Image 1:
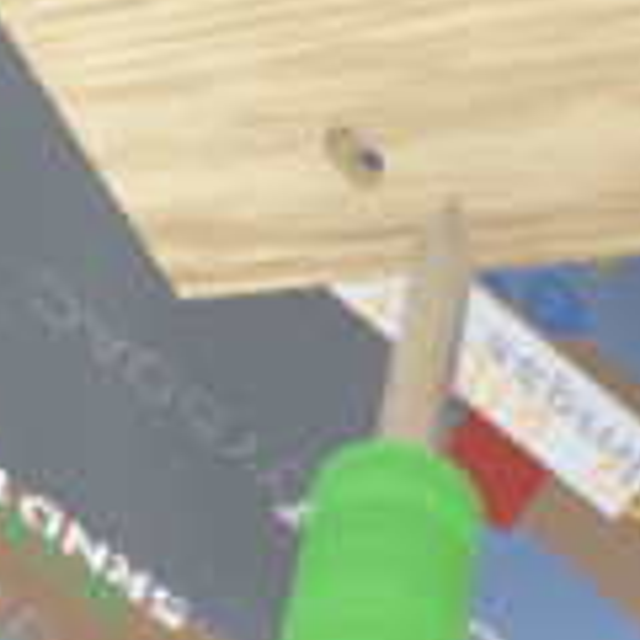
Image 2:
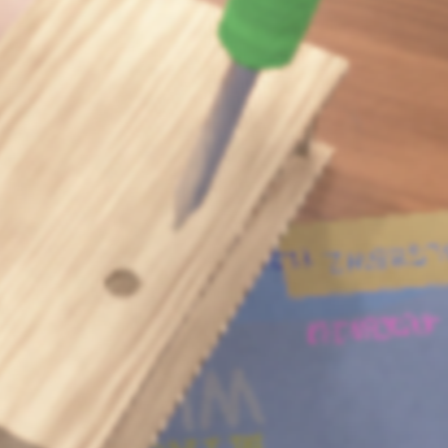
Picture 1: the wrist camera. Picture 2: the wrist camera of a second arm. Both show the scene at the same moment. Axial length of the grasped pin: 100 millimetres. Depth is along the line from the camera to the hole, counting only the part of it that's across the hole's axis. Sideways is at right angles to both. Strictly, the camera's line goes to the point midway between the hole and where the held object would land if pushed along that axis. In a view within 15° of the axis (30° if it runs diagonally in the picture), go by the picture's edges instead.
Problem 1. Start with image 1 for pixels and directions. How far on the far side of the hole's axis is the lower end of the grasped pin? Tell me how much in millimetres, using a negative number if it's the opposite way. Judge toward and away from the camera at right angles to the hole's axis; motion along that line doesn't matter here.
-9.1
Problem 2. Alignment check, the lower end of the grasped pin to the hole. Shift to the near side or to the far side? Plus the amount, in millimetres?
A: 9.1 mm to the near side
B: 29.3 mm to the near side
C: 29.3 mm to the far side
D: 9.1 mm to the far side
D
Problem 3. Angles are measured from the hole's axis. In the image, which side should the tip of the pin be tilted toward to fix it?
Right
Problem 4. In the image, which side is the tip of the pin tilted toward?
Left
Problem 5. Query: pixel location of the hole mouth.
(354, 157)
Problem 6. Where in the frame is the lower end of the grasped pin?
(455, 197)
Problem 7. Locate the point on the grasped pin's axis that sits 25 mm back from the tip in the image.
(421, 383)
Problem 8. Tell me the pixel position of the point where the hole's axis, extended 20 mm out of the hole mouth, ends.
(236, 285)
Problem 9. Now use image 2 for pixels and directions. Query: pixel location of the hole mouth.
(122, 283)
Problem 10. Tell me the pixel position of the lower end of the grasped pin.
(174, 231)
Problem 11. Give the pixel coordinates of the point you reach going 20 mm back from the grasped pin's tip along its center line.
(213, 140)
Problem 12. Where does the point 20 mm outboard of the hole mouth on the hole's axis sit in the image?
(123, 213)
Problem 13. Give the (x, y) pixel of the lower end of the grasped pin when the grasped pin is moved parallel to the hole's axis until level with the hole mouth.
(174, 241)
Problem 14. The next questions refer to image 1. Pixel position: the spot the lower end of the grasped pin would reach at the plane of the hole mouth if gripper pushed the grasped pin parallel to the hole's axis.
(470, 179)
